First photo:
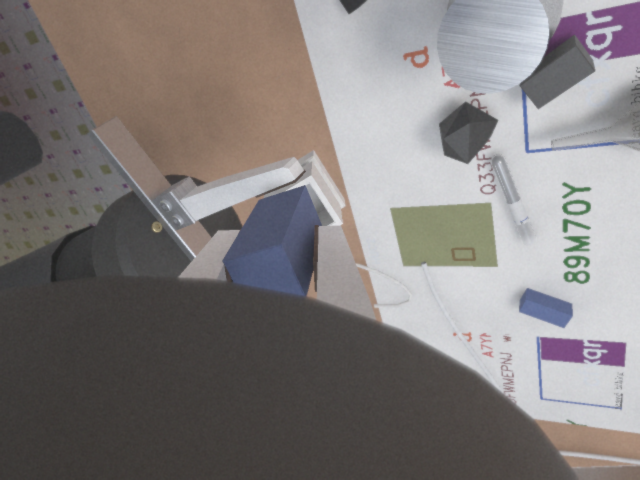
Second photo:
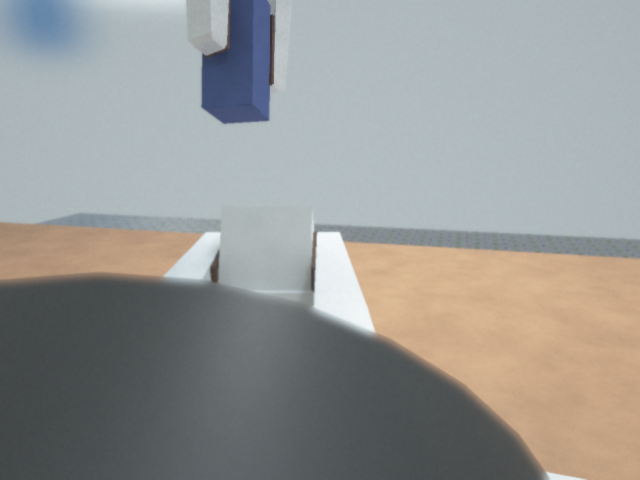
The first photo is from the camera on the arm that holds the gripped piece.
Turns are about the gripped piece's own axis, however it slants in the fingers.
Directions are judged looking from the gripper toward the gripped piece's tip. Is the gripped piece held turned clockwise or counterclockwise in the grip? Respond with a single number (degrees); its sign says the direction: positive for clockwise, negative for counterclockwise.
-18.1
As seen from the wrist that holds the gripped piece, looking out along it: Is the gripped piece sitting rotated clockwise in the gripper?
no
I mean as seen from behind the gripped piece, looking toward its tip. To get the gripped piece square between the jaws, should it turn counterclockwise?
no
